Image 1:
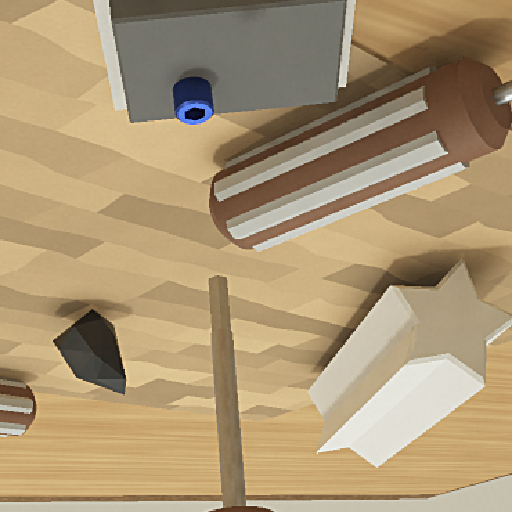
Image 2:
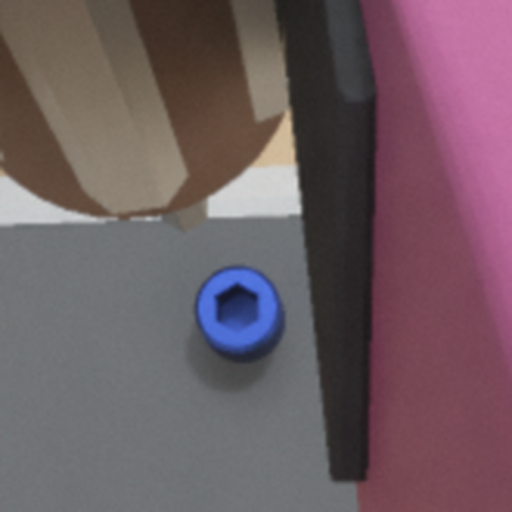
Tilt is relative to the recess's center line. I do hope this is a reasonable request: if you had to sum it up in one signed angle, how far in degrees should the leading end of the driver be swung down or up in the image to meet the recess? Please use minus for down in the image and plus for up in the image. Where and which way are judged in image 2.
-2°
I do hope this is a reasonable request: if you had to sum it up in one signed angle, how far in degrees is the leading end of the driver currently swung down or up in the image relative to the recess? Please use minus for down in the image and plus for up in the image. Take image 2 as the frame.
+2°
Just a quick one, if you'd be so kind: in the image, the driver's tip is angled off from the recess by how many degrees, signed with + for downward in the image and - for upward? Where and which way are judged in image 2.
-2°
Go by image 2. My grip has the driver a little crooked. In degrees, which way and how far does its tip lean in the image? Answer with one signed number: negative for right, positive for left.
2°
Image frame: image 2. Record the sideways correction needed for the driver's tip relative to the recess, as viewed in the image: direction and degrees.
Right, 2°
